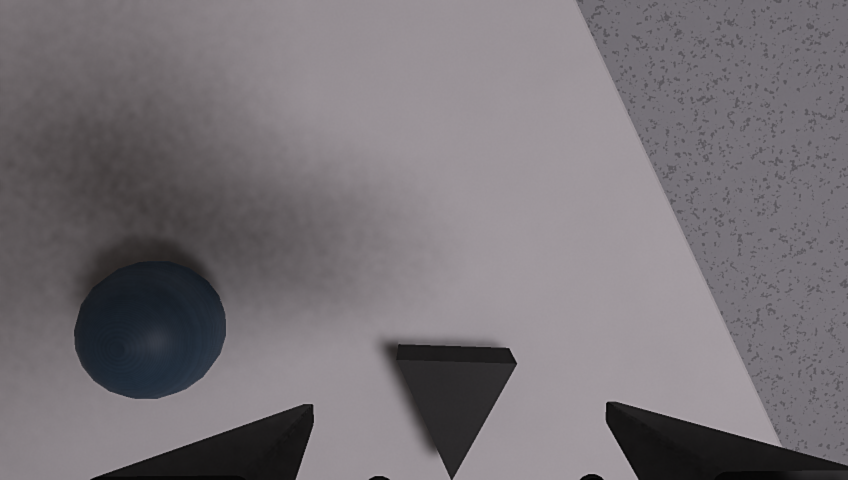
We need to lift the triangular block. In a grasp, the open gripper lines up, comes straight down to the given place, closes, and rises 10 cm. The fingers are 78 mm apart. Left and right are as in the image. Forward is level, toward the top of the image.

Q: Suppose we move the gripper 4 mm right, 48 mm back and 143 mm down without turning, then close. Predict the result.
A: It's held firmly, and lifts cleanly.

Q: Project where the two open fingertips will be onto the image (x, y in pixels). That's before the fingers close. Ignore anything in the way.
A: (374, 386) and (520, 385)

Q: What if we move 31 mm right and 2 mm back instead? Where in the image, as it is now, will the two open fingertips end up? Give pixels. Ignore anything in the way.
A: (428, 420) and (719, 418)

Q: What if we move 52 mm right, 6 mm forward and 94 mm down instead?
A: (474, 308) and (653, 307)
